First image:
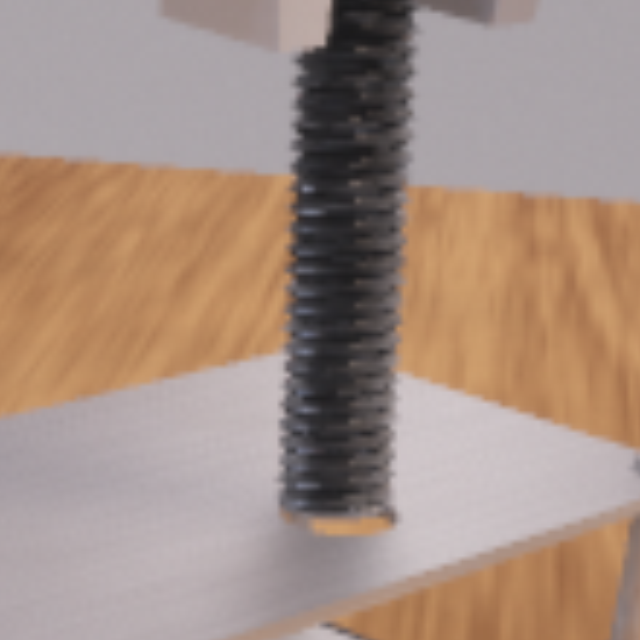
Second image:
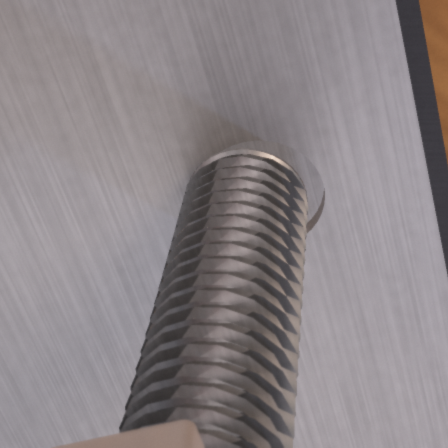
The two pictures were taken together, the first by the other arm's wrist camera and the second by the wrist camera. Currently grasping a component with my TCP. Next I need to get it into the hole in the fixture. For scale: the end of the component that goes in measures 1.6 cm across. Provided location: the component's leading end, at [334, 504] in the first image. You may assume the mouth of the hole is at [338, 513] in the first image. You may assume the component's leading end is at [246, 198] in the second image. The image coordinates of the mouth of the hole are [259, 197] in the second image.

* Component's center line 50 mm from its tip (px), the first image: [352, 121]
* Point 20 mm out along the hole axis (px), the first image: [353, 369]
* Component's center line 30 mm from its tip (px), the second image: [219, 362]
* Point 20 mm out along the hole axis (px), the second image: [258, 295]
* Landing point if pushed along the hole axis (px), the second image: [246, 195]
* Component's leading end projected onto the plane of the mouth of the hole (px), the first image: [334, 509]
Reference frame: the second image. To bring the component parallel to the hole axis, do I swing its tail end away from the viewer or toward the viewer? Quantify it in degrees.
Toward, 1°
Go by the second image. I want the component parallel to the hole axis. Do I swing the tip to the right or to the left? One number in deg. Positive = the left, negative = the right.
4
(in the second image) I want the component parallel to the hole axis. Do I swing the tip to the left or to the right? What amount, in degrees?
Left, 4°
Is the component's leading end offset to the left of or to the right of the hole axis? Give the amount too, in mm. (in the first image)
Left, 1 mm
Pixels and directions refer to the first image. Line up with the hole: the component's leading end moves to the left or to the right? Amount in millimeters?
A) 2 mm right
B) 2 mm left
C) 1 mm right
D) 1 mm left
C
